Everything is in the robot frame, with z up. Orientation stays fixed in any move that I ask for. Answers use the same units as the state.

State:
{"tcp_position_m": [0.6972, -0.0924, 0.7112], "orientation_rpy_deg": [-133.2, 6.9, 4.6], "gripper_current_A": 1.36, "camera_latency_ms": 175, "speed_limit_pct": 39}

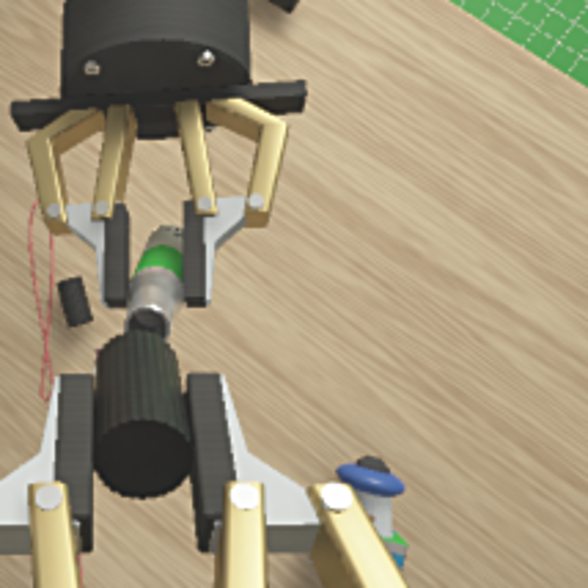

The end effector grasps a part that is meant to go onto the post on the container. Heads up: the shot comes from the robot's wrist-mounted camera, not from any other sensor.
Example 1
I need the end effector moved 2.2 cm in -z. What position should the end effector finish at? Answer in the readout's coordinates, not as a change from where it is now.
[0.6972, -0.0924, 0.6892]
